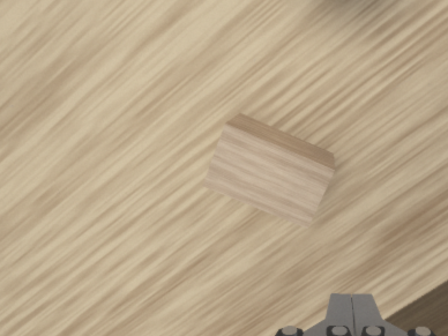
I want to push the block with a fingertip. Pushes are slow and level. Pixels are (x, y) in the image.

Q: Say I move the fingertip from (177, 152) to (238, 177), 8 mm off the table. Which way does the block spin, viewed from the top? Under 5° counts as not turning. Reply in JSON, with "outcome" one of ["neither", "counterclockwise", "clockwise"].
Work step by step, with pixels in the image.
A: In the image, it goes mostly right.
The center of mass is at (272, 168). Projected to the push's height, it's at (275, 162).
The push's line passes below the center of mass.
Pushing right, below the center of mass, turns it counterclockwise.
Answer: {"outcome": "counterclockwise"}
